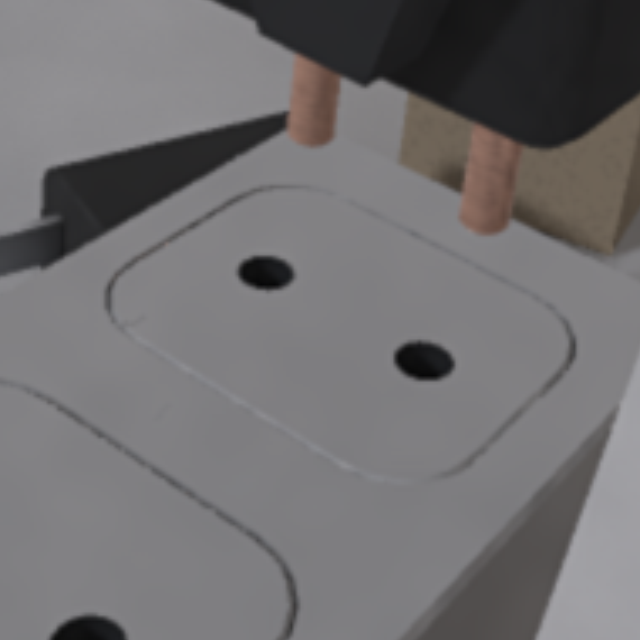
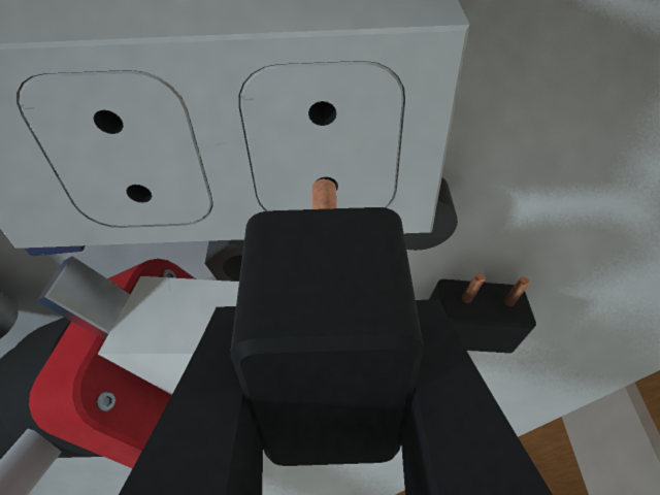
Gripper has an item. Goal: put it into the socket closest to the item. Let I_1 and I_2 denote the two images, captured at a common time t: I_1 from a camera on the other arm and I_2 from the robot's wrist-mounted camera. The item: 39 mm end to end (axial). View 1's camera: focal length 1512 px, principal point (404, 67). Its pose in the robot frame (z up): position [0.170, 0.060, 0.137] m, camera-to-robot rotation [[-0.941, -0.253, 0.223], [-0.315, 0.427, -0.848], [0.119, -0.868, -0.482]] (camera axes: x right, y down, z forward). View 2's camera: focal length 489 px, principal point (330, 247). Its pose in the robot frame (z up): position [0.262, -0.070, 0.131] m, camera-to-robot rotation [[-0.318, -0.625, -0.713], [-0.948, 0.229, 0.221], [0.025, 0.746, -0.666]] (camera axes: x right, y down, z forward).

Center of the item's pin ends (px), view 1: (394, 179)
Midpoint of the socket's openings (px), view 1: (342, 315)
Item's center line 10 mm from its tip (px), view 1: (407, 81)
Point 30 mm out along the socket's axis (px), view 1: (377, 39)
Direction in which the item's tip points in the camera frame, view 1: [-0.12, 0.87, 0.48]
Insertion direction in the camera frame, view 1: [-0.12, 0.87, 0.48]
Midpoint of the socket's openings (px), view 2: (324, 152)
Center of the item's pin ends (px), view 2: (325, 223)
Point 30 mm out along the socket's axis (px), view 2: (327, 260)
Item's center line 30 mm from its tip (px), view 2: (328, 362)
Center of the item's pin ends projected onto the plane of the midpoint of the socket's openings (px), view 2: (323, 166)
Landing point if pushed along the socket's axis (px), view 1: (372, 334)
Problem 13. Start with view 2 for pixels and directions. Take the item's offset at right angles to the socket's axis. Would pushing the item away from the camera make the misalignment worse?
Yes
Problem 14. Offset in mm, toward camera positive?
-3.7 mm
